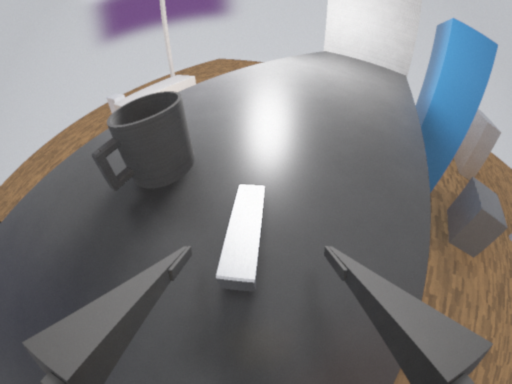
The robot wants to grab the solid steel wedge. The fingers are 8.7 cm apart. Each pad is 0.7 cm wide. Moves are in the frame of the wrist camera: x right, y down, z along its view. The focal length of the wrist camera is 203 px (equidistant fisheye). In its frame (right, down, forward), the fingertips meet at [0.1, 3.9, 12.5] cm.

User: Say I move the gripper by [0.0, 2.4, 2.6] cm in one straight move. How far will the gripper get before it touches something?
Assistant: About 2.1 cm

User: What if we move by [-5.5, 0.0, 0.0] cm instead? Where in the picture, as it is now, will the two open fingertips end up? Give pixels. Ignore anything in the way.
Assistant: [124, 244] and [239, 252]
